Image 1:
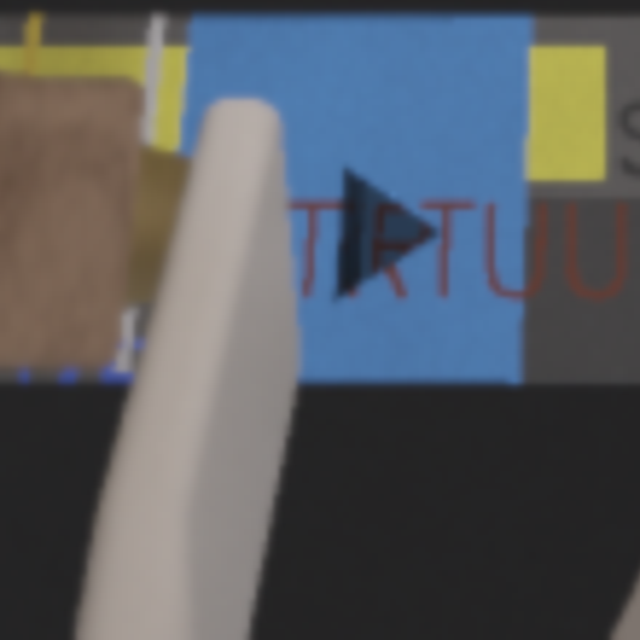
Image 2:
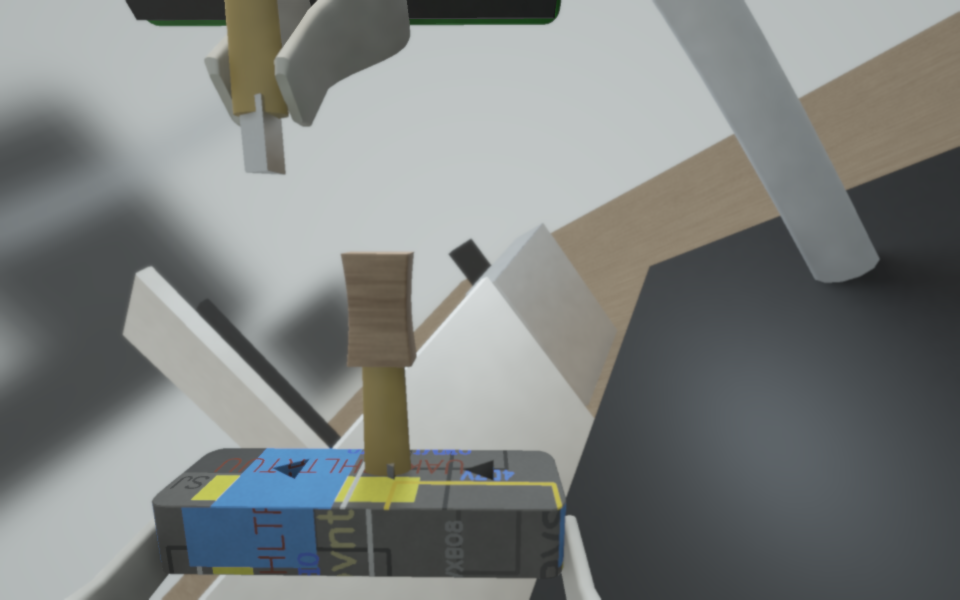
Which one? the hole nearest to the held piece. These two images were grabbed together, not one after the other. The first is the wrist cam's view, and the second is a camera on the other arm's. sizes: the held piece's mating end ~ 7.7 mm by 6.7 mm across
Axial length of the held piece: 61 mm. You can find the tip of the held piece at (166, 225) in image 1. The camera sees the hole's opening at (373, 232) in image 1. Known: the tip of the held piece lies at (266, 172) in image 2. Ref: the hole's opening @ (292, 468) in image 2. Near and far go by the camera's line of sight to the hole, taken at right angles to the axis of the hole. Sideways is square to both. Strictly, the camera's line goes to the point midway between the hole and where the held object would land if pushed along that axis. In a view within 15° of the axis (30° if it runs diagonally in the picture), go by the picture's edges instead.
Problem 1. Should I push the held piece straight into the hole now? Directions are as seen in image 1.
Yes. It's lined up and straight, so guide it straight in.
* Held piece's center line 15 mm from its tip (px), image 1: (84, 223)
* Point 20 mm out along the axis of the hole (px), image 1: (328, 231)
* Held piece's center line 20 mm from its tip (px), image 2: (257, 67)
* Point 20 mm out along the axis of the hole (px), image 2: (285, 387)
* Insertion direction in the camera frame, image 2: [0.00, 0.98, 0.18]
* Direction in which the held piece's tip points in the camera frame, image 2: [0.00, 0.98, 0.18]
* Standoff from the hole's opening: 66.6 mm
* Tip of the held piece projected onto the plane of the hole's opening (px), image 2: (292, 468)
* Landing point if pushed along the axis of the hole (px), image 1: (373, 231)
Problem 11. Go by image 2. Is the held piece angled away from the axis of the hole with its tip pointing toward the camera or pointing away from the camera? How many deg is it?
0°
